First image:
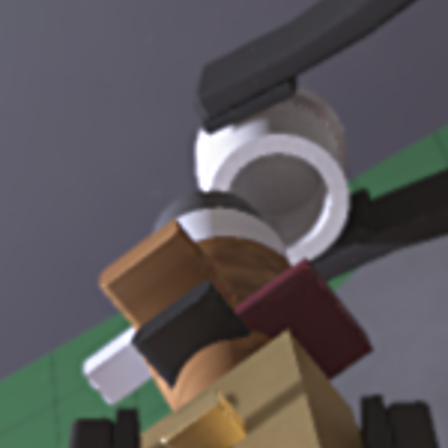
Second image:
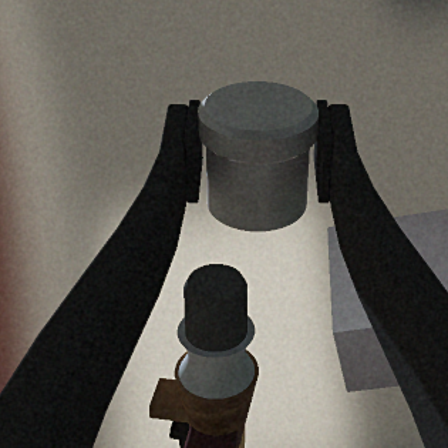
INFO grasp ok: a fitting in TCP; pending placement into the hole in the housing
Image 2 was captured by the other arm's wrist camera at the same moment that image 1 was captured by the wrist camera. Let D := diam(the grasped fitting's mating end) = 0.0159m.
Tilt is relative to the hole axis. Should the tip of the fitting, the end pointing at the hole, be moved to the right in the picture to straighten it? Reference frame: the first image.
Yes
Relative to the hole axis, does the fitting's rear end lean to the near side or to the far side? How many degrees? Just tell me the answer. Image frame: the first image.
near side, 1°
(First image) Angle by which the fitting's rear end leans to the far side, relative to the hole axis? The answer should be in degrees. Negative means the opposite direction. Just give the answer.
-1
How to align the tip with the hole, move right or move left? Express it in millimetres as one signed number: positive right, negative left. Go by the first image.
10
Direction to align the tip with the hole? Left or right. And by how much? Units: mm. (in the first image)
right, 10 mm
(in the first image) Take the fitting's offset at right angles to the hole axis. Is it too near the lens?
Yes
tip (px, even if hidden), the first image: (208, 239)
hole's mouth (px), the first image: (277, 202)
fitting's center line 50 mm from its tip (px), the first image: (237, 399)
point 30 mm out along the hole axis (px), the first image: (286, 280)
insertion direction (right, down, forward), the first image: [0.00, -0.47, 0.88]
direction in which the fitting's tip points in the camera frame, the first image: [-0.07, -0.44, 0.90]
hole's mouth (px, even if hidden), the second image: (257, 201)
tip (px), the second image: (215, 280)
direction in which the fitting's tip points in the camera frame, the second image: [0.01, -0.92, -0.39]
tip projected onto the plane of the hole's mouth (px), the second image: (214, 183)
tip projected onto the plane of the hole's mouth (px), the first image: (208, 170)
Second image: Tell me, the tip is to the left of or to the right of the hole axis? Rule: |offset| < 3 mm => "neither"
left
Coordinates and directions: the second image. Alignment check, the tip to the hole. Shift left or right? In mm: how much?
right, 10 mm
